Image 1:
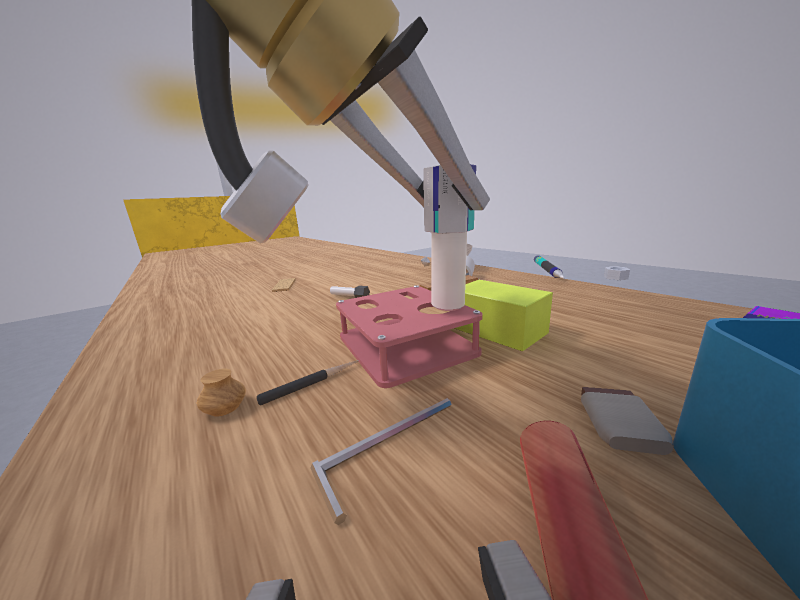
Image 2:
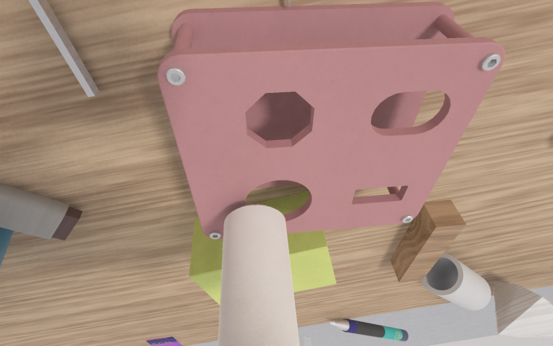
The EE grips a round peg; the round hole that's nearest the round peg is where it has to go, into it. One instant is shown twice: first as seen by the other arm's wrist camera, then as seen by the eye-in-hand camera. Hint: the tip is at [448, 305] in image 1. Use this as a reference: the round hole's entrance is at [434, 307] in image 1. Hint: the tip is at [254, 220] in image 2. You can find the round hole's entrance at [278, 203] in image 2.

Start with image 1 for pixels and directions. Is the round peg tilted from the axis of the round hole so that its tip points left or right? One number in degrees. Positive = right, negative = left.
-1
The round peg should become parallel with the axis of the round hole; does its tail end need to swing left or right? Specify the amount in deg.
1° left
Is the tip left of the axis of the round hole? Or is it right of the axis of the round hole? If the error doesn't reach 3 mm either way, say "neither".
Right
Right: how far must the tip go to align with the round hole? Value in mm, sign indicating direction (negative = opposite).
-10.8
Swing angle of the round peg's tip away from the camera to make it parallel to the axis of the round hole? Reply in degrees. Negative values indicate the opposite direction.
-1
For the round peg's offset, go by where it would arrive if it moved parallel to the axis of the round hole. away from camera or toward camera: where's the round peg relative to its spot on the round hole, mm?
toward camera, 5.3 mm
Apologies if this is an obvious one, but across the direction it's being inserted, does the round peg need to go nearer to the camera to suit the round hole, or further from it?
further
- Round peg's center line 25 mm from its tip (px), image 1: [448, 275]
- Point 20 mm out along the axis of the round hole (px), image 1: [434, 284]
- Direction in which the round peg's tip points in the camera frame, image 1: [0.04, 0.94, 0.33]
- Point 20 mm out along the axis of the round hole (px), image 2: [284, 244]
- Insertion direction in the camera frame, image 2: [-0.10, -0.72, 0.69]
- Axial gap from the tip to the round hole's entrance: 3.6 mm
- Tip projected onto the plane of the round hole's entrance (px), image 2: [254, 213]
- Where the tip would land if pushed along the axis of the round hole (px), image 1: [448, 309]
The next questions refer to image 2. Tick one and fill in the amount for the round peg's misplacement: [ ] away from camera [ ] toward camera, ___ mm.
Away from camera, 5.5 mm
